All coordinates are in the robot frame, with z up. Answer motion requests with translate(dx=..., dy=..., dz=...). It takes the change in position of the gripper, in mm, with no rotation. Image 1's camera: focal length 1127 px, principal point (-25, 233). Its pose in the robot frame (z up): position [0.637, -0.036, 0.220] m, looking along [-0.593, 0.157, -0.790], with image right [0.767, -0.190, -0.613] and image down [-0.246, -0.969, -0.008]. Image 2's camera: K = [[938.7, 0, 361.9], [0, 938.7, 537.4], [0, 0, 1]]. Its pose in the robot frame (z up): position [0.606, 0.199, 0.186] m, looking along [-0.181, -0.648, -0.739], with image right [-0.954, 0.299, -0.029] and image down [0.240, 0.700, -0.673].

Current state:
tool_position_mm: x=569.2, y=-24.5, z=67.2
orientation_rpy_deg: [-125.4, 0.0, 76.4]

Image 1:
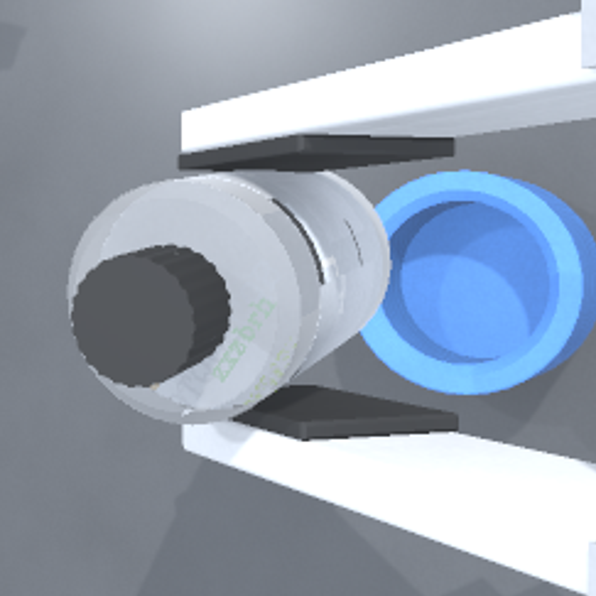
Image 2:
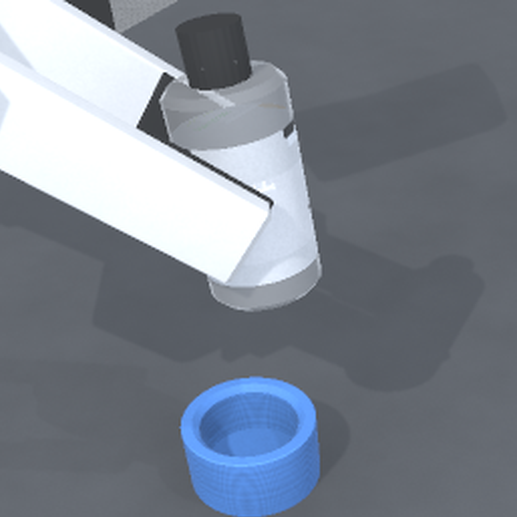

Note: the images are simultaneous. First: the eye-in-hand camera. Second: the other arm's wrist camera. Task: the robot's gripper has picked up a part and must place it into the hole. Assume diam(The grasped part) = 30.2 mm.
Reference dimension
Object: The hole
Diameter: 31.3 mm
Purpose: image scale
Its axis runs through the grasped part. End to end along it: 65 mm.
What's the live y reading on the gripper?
-24.5

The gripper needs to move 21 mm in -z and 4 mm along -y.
translate(dx=0.0, dy=-4.0, dz=-21.0)

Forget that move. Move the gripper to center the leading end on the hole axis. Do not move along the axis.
translate(dx=9.8, dy=-7.7, dz=0.0)

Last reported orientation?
[-125.4, 0.0, 76.4]
